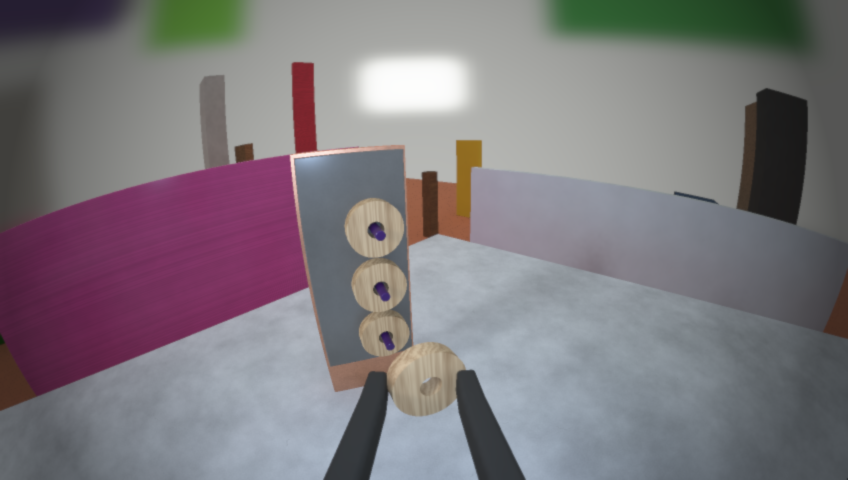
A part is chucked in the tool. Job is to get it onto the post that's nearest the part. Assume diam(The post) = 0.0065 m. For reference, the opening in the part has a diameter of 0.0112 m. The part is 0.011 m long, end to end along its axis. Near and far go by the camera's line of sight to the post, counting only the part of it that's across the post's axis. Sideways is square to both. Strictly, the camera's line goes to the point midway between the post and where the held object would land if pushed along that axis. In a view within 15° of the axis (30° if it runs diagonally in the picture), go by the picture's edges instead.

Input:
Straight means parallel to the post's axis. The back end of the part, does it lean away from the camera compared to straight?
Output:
No

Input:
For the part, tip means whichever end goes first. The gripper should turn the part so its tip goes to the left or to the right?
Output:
So the tip goes to the right.

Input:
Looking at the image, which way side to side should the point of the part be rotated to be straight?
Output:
Right

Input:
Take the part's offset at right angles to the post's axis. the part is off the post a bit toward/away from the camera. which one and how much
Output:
away, 8.8 mm

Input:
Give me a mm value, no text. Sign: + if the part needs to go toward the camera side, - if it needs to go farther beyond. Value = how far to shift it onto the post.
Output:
8.8
